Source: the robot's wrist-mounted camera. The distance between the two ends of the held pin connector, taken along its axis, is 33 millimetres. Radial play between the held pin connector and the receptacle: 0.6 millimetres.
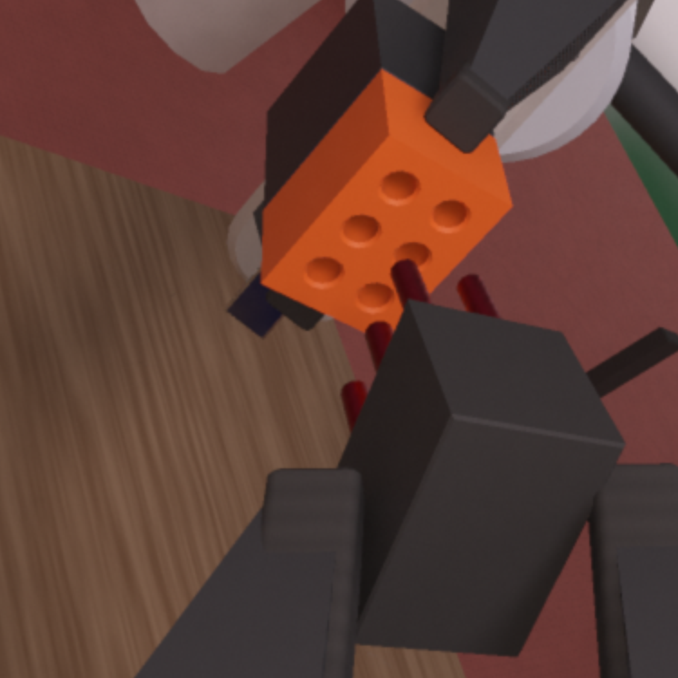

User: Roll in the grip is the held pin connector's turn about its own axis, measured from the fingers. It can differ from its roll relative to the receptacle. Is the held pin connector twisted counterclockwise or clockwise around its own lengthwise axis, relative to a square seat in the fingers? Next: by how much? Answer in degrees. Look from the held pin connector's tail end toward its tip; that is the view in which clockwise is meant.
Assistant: Clockwise, 23 degrees
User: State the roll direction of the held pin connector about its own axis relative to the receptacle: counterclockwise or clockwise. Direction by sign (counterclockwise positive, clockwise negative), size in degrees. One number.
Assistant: +15
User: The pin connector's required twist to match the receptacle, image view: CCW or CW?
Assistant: CW
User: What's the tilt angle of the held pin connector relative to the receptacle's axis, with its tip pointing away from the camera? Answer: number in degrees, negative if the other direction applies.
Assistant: +9
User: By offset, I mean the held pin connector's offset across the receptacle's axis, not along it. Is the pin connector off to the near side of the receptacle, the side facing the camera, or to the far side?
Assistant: near
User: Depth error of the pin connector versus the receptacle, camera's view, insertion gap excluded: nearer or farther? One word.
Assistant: nearer
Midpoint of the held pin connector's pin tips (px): (411, 339)
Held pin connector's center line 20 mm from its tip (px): (453, 452)
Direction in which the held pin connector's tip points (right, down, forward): [-0.29, -0.41, 0.86]
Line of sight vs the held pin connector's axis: 36 degrees
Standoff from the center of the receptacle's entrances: 19.8 mm
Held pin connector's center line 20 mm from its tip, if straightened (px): (428, 480)
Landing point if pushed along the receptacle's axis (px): (399, 229)
